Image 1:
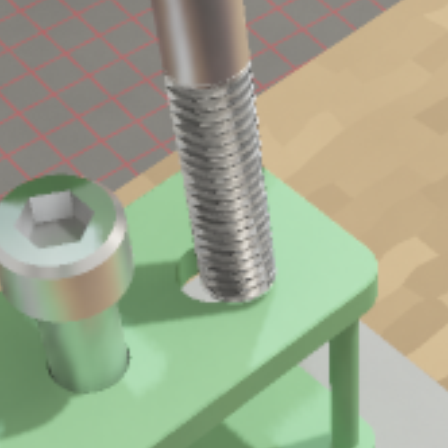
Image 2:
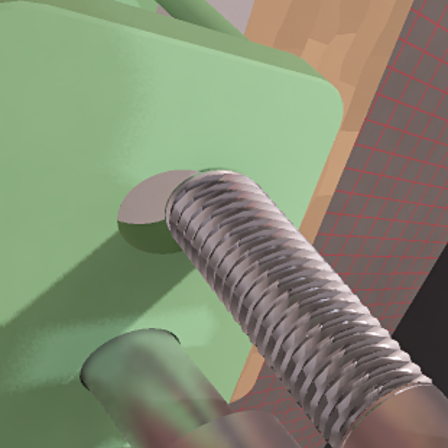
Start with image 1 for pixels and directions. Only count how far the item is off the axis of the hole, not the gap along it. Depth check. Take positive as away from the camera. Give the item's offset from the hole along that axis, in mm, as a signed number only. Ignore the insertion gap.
-2.4
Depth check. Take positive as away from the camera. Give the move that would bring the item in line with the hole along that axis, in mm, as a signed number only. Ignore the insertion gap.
+2.4
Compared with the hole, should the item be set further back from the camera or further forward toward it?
Further back
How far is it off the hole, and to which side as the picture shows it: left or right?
3.5 mm to the right
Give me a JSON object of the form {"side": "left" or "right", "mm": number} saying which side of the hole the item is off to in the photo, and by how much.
{"side": "right", "mm": 3.5}
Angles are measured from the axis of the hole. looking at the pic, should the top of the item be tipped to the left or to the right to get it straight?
right
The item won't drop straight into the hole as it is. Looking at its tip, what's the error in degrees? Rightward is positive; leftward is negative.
+2°
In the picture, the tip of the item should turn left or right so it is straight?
left
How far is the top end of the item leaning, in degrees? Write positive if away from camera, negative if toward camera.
+5°
